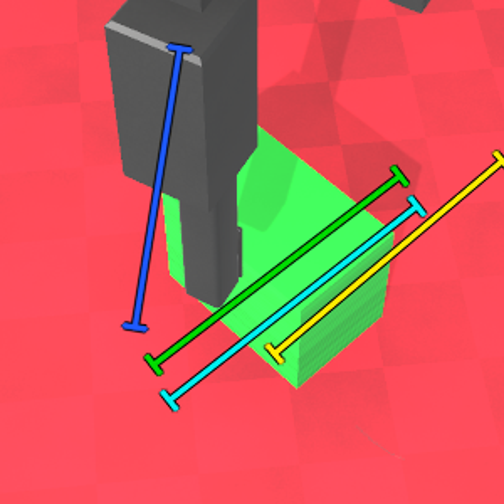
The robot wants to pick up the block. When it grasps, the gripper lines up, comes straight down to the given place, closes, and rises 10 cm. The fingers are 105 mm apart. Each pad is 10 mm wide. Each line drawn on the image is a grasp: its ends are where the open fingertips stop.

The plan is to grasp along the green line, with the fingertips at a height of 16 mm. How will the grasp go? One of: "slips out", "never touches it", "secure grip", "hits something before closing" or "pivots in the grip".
secure grip
